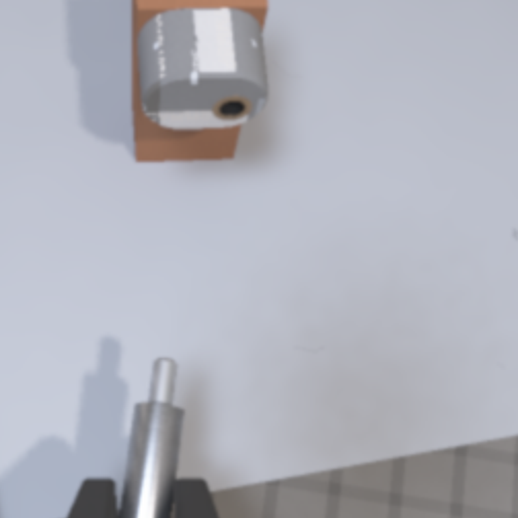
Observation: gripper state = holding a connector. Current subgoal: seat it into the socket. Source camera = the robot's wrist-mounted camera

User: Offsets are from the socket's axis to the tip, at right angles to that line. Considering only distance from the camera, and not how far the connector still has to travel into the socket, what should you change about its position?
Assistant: Move it closer to the camera
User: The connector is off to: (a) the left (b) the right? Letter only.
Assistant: a
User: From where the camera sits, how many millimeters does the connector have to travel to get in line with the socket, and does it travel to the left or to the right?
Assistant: 19.7 mm, to the right
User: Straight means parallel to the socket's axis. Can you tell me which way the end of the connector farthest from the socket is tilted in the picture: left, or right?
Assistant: Left
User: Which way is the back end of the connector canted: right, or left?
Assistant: It's canted left.
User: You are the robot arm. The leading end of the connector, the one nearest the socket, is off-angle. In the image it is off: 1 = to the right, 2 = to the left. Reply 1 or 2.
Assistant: 1
